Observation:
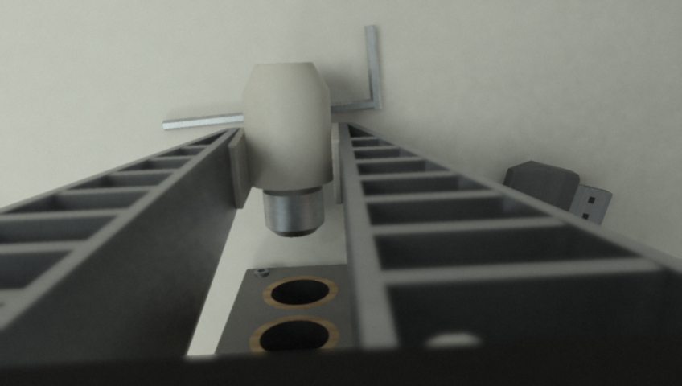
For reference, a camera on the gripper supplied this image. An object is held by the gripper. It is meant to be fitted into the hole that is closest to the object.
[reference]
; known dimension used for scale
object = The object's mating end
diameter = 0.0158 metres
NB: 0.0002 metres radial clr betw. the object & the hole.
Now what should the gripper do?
It's lined up and straight, so guide it straight in.
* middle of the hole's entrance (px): x=300, y=291
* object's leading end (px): x=295, y=230
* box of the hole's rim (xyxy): [270, 279, 329, 305]
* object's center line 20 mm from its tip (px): x=290, y=157
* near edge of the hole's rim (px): x=301, y=304
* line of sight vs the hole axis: 65°
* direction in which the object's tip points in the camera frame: [0.05, 0.97, 0.26]
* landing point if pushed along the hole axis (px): x=300, y=292
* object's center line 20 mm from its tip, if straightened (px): x=290, y=157
